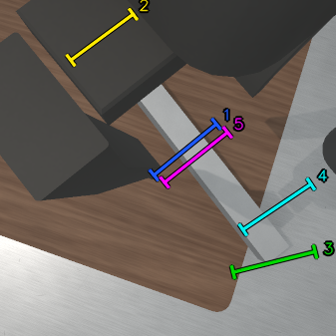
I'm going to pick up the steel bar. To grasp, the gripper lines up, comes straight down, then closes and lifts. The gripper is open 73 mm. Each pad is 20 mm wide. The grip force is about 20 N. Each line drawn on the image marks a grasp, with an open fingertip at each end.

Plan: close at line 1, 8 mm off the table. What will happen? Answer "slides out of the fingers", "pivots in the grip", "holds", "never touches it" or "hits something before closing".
holds
